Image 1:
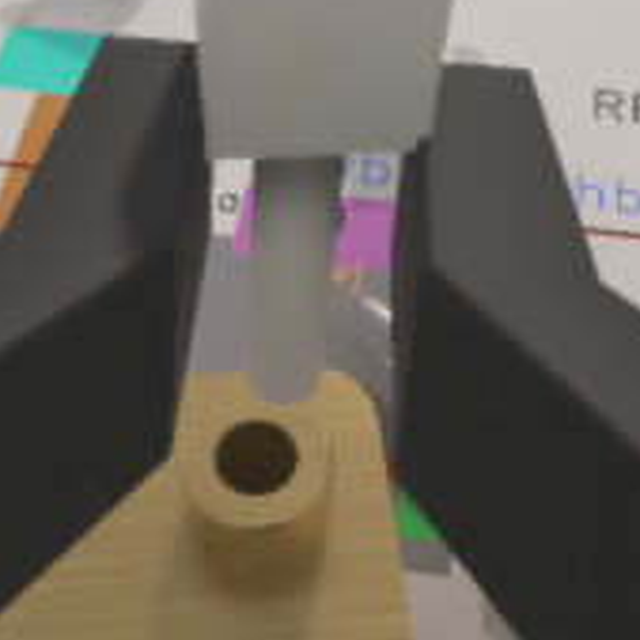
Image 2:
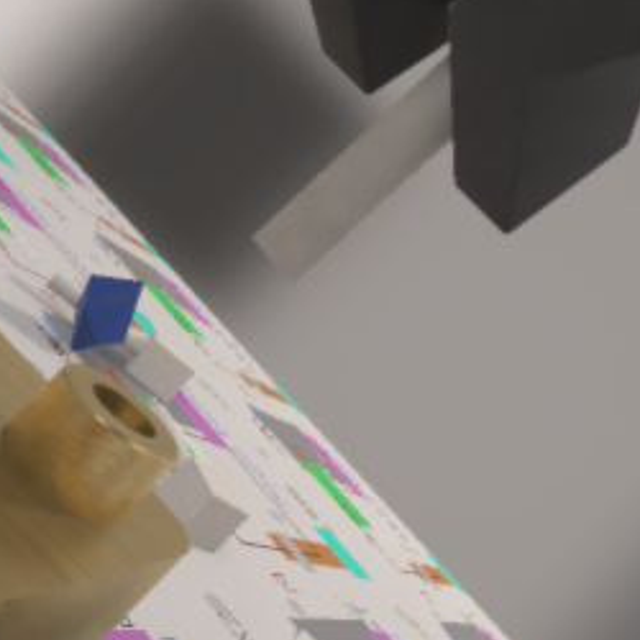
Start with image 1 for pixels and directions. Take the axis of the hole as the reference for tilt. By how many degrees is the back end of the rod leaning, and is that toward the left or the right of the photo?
3°, toward the right.

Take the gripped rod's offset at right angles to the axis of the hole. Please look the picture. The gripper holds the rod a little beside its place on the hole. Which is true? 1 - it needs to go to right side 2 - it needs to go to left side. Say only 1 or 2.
2

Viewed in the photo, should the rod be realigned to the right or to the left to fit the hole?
Left

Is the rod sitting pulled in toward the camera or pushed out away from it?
Pulled in toward the camera, 6.1 mm.

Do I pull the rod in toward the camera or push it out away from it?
Push it out away from the camera, 6.1 mm.

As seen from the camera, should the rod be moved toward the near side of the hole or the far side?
far
